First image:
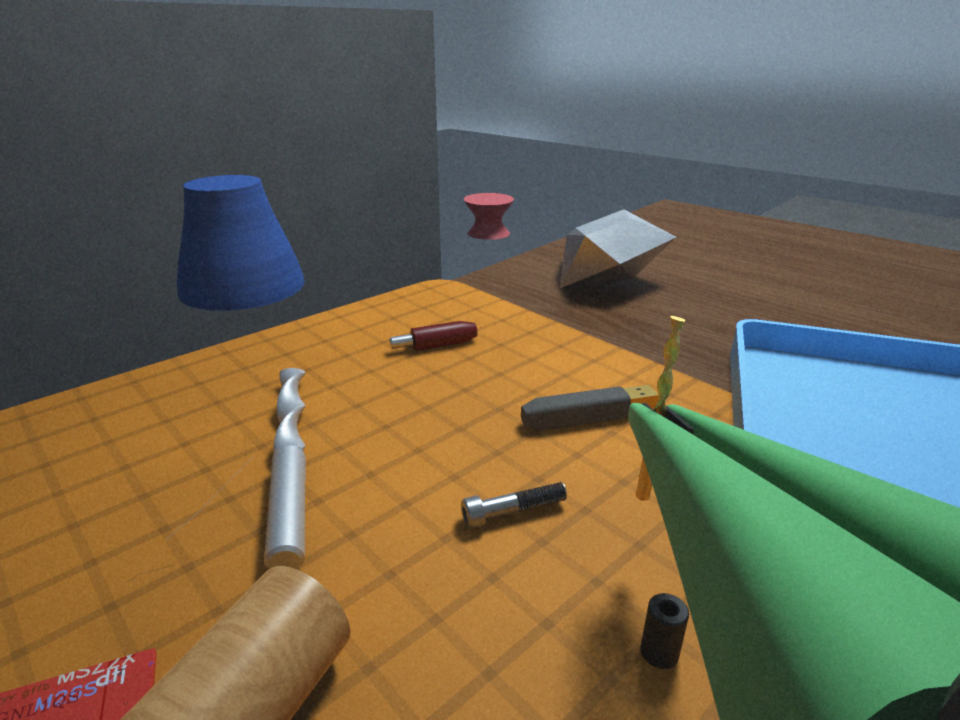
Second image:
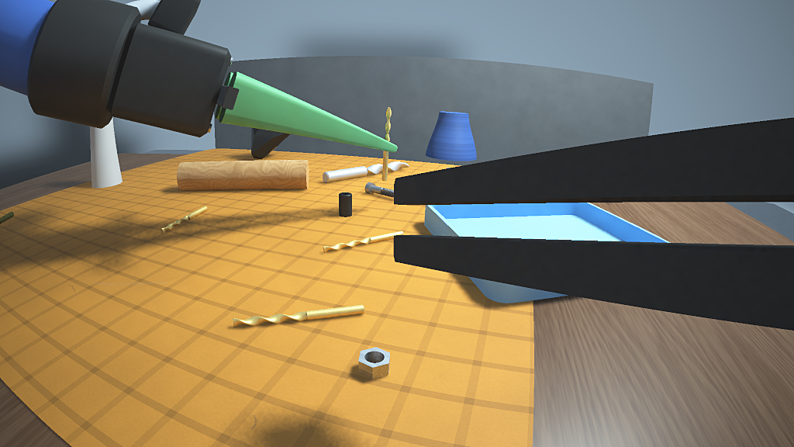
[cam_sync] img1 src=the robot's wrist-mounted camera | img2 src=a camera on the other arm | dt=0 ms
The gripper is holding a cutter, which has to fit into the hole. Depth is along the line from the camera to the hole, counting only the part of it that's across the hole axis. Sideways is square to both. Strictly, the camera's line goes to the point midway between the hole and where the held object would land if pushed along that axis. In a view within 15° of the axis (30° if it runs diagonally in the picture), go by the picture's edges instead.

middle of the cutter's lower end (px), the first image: (642, 497)
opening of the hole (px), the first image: (668, 607)
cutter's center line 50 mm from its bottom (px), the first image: (676, 325)
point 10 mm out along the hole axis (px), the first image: (675, 576)
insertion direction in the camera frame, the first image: [0.00, 0.88, 0.47]
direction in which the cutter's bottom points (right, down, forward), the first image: [-0.03, 0.89, 0.46]
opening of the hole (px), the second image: (345, 193)
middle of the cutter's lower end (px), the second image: (384, 180)
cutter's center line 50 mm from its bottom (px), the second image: (388, 110)
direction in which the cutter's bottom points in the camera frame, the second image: [-0.07, 0.94, 0.34]
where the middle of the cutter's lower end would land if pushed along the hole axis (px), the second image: (384, 189)
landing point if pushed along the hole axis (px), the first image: (639, 515)
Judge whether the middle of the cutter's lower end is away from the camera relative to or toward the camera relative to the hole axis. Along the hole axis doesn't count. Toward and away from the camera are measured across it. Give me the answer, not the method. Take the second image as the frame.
away
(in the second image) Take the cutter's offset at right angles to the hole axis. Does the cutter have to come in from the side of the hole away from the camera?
Yes
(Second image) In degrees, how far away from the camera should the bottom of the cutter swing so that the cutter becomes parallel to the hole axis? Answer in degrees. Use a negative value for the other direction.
-1.3
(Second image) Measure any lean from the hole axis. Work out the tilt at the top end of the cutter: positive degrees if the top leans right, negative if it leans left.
+1.7°
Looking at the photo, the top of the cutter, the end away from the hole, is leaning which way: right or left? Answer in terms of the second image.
right
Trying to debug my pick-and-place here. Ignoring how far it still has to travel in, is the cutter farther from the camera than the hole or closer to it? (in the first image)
Farther
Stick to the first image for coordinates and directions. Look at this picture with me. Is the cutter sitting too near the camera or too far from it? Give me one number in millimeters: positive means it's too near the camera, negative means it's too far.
-28.2 mm
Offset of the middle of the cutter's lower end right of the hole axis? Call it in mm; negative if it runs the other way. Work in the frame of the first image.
-10.7
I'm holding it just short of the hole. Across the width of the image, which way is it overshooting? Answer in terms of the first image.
To the left.
